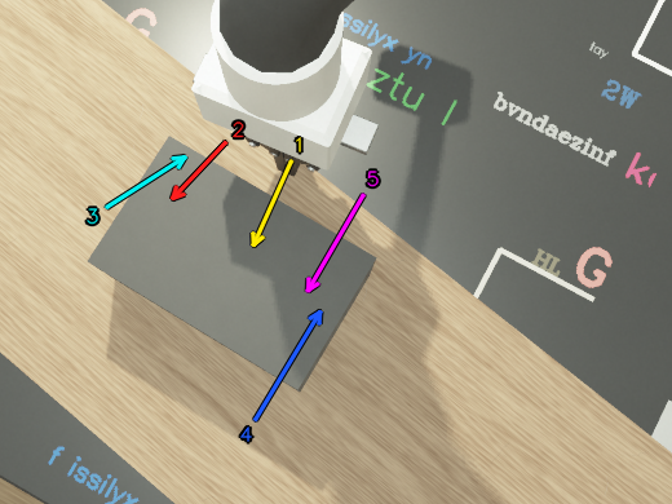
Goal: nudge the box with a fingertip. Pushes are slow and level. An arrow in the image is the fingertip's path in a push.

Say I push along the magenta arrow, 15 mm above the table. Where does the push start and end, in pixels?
From (363, 195) to (308, 290)

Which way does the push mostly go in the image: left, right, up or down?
down

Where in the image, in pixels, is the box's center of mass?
(237, 269)

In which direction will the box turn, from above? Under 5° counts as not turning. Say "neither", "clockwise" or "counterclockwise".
clockwise
